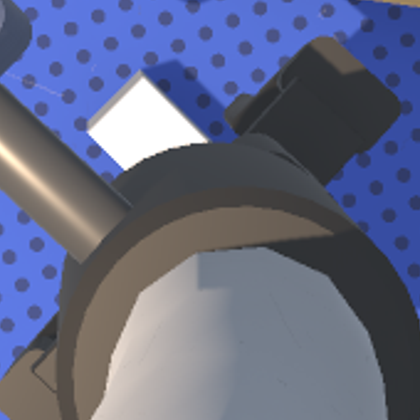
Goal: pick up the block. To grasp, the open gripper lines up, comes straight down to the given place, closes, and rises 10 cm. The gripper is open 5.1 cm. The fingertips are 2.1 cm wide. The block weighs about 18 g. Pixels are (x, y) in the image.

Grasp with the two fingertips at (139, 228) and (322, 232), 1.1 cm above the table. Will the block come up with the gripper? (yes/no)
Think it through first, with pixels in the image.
Way in: clear.
The fingers overlap it by 1.7 cm from their tips.
They only catch its edge, so the first finger pushes it aside.
Answer: no
